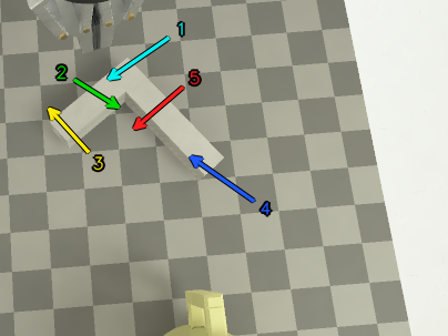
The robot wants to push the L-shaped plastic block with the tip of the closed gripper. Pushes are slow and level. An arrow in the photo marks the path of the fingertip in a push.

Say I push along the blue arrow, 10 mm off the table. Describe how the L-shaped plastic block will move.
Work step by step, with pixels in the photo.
The push goes from [253, 200] to [191, 157].
In the photo, it goes mostly left.
The center of mass is at [136, 116].
The push's line passes through the center of mass.
Pushing left, through the center of mass, slides it with almost no turn.
Answer: It slides along with almost no turn.
